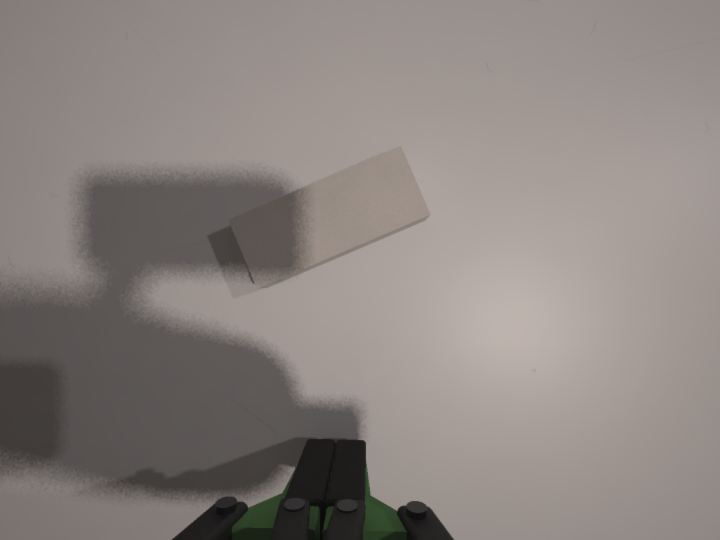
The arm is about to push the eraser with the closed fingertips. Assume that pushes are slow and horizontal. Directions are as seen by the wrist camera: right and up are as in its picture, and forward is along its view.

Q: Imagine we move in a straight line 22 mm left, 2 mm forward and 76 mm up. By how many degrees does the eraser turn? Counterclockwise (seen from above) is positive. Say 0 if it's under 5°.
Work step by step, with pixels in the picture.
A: The push goes from (335, 460) to (267, 222).
In the picture, it goes mostly up.
The center of mass is at (330, 220).
The push's line passes left of the center of mass.
Pushing up, left of the center of mass, turns it clockwise.
Answer: -41
